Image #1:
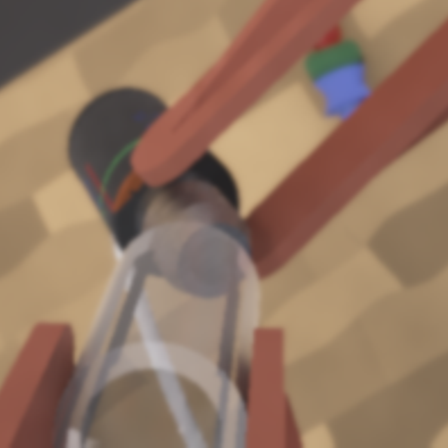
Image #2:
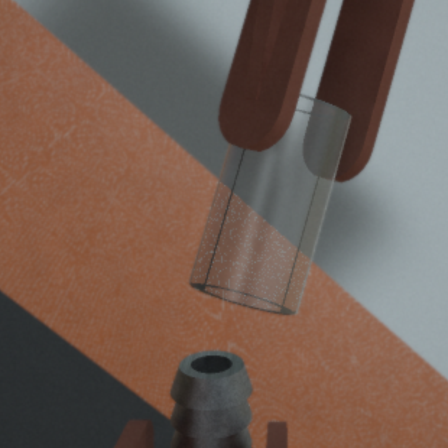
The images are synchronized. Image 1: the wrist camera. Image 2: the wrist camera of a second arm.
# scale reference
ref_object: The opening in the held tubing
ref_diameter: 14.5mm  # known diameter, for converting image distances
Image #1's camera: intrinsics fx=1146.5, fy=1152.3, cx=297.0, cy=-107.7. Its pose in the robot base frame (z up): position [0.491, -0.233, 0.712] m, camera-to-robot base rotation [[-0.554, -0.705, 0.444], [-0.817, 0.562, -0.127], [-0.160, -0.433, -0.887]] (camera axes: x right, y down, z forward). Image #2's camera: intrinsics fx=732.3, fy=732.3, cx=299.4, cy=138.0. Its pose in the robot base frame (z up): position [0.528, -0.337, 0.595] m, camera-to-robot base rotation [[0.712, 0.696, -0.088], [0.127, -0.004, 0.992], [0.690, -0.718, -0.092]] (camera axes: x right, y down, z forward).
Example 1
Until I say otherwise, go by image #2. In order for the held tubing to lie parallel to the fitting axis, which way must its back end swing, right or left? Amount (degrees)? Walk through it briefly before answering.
Leading end at (242, 298)
30 mm back along its center line: (289, 136)
If it were straight, that would be at (244, 129)
The difference has a component of 47.2 px right
At about 5.69 px/mm, that's 47.2 / 5.69 = 8.3 mm
Its back end leans asin(8.3 / 30) = 16° that way, so its leading end points left
Answer: Left, 16°
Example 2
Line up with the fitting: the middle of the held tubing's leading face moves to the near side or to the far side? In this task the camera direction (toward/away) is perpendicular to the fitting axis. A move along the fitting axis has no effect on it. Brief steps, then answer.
Image #2: leading end at (242, 298), fitting at (211, 364)
Image #1: leading end at (184, 294), fitting at (214, 261)
Let g be the gap along the axis, d the offset away from image #2's camera, and s the offset to the right in image #2
s ≈ 5.3 mm
In image #2 it looks 10.8 mm out along the axis: 0.91 g + 0.42 d - 0.01 s = 10.8
In image #1 it looks -5.7 mm across the axis (right is positive): -0.98 d - 0.21 s = -5.7
Solving: g = 9.8 mm, d = 4.7 mm
Answer: Near side
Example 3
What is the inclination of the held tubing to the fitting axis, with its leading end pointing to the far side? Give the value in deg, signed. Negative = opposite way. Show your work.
If it were straight, the held tubing would be seen about 70° from end-on
It's seen about 83° from end-on
Its back end leans 83 - 70 = 13° to the far side, so its leading end points to the near side
Answer: -13
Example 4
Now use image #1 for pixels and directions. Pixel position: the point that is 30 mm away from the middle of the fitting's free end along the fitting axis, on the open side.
(287, 356)
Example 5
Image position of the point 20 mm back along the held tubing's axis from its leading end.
(168, 364)
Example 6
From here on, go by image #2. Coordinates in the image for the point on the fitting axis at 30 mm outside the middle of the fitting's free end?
(212, 192)
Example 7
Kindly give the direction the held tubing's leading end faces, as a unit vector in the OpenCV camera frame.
[-0.27, 0.96, -0.11]
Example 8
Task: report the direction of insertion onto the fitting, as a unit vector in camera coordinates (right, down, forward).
[-0.02, 0.99, 0.14]
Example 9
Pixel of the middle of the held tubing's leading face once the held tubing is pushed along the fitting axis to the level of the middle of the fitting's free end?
(242, 351)
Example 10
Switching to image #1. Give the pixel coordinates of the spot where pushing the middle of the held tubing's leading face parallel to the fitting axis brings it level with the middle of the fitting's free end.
(166, 266)
